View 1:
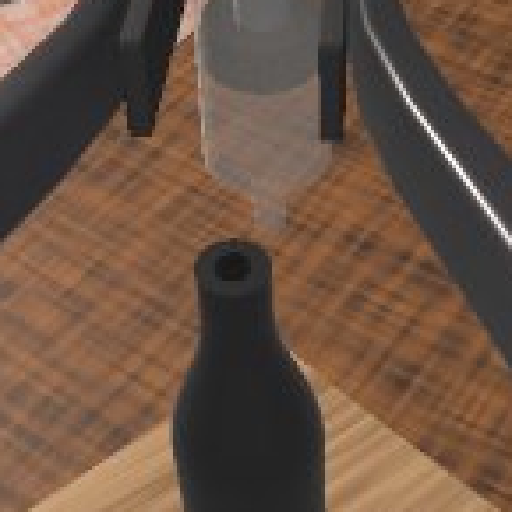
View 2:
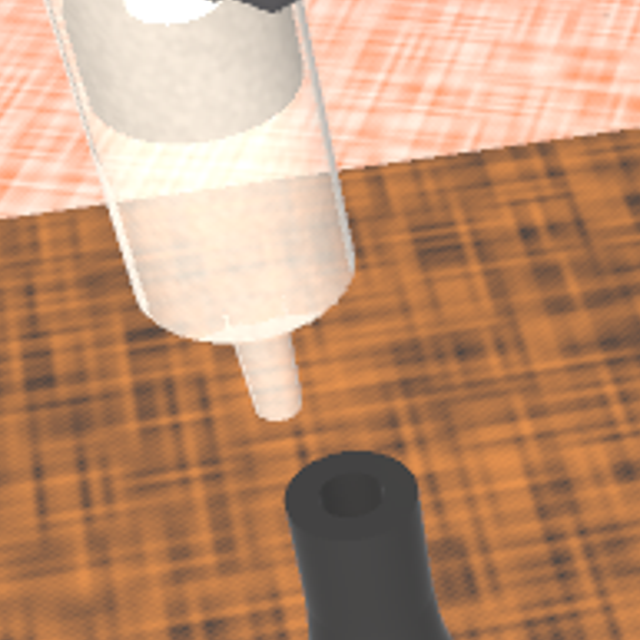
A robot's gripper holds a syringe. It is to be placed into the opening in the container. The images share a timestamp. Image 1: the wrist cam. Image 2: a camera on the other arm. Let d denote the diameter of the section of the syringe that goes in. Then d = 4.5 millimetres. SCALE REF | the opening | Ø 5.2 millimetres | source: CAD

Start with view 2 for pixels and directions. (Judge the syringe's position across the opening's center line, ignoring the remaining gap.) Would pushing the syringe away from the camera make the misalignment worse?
Yes
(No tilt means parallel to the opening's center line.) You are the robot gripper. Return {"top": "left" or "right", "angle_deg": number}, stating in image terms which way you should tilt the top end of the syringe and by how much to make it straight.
{"top": "right", "angle_deg": 2.0}
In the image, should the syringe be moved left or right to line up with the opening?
Right
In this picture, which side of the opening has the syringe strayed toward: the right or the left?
It has strayed toward the left.
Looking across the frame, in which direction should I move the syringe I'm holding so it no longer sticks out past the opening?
To the right.
